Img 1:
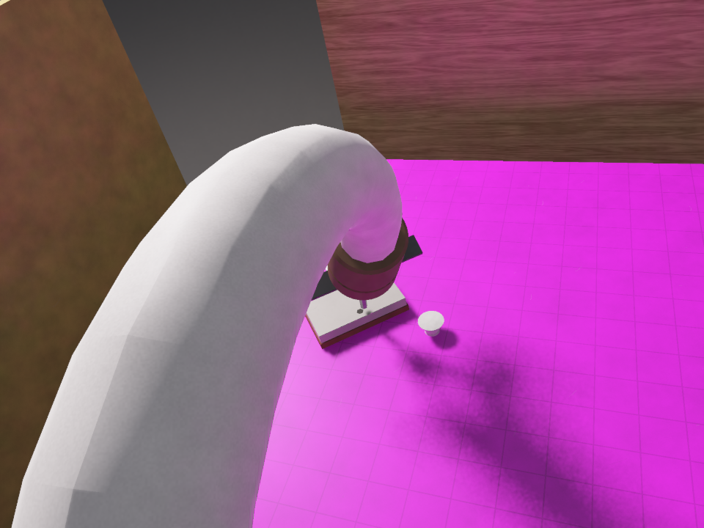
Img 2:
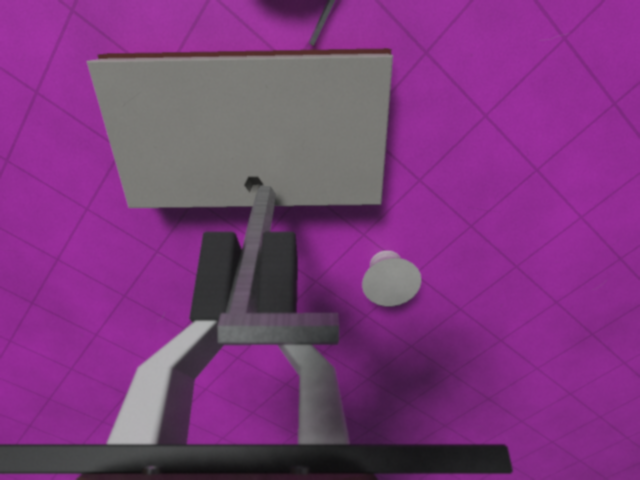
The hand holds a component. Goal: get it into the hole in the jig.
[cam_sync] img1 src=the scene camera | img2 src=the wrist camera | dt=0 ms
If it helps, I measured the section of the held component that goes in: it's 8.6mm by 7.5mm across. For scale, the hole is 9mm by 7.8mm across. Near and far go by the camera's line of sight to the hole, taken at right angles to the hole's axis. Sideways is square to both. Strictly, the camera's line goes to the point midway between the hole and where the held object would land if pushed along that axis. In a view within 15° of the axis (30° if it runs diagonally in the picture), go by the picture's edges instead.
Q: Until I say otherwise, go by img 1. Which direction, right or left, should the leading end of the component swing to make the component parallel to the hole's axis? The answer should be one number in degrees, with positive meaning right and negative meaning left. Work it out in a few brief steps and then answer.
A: Leading end at x=364, y=306
10 mm back along its center line: x=363, y=301
If it were straight, that would be at x=362, y=301
The difference has a component of 0.2 px right
At about 0.84 px/mm, that's 0.2 / 0.84 = 0.2 mm
Its rear end leans asin(0.2 / 10) = 1° that way, so its leading end points left
Answer: 1

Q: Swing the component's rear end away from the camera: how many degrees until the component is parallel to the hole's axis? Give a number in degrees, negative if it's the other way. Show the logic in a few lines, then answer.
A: If it were straight, the component would be seen about 44° from end-on
It's seen about 39° from end-on
Its rear end leans 44 - 39 = 5° closer to the camera, so its leading end points farther from the camera
Answer: 5
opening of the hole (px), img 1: x=360, y=311
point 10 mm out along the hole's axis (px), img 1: x=358, y=305
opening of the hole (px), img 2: x=254, y=185
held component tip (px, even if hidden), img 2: x=266, y=193
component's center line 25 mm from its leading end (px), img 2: x=259, y=225
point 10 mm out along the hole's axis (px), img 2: x=250, y=193
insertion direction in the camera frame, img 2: [0.00, -0.49, 0.87]
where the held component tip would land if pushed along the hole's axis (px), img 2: x=267, y=187
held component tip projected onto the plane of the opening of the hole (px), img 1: x=364, y=310
